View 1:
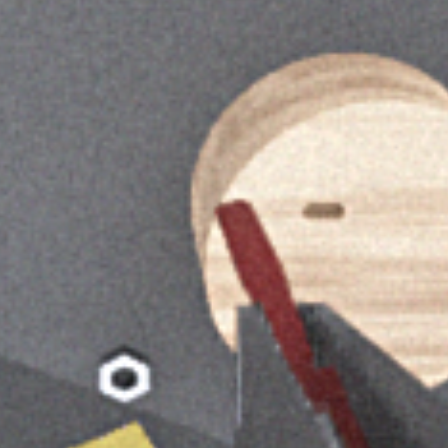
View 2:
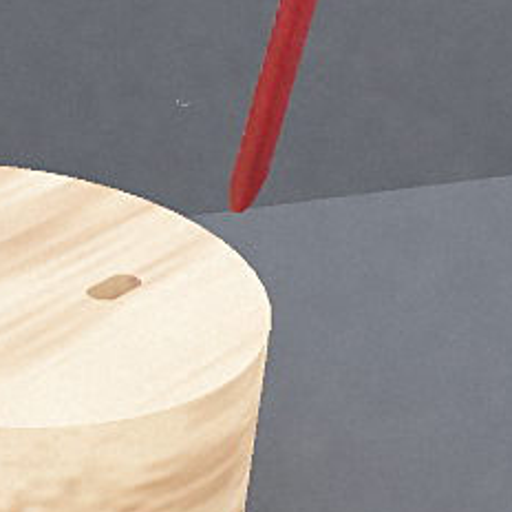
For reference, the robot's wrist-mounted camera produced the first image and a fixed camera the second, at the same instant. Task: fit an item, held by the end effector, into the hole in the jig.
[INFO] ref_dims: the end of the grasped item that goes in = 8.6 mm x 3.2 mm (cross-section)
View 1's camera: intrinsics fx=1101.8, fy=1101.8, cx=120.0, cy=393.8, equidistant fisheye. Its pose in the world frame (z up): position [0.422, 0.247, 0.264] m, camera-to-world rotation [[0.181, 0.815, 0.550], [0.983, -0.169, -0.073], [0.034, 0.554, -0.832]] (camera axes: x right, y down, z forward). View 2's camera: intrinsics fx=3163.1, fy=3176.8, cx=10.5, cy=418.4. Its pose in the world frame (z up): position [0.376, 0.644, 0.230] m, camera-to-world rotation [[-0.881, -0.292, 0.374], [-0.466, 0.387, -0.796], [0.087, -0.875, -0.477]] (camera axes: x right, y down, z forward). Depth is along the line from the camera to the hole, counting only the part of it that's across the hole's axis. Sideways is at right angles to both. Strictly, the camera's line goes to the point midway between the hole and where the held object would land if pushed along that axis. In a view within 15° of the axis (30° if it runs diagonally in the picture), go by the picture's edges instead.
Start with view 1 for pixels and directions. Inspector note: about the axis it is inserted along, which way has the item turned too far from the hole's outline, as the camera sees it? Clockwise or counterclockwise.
counterclockwise

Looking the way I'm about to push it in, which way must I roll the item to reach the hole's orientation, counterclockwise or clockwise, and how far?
Clockwise, 9°.

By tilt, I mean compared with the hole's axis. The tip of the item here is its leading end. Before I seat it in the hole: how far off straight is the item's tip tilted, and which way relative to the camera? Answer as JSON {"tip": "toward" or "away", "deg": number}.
{"tip": "away", "deg": 8}

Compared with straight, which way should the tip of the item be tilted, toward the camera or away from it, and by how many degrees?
Toward the camera, 8°

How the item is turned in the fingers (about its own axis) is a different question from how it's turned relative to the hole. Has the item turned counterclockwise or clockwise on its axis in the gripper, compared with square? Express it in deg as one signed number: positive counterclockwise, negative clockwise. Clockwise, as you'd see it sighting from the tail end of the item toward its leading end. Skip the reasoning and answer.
+9

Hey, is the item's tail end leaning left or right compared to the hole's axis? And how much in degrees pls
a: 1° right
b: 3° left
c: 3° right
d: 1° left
c

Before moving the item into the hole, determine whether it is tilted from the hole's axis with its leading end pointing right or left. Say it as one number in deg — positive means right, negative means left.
-3

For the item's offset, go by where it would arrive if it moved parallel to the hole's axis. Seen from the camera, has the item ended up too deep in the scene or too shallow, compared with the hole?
Too shallow

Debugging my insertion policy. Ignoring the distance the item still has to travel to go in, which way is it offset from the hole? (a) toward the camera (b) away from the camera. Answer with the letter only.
a
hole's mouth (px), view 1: x=324, y=211
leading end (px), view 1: x=231, y=204
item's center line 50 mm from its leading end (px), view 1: x=265, y=282
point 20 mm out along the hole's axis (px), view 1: x=342, y=250
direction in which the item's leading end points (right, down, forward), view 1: [-0.02, -0.43, 0.90]
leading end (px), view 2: x=241, y=205
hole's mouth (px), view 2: x=113, y=287
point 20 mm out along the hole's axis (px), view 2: x=129, y=154
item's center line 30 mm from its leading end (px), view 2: x=294, y=16
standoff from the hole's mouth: 0.0072 m
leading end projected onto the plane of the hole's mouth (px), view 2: x=235, y=251
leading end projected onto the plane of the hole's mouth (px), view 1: x=227, y=191
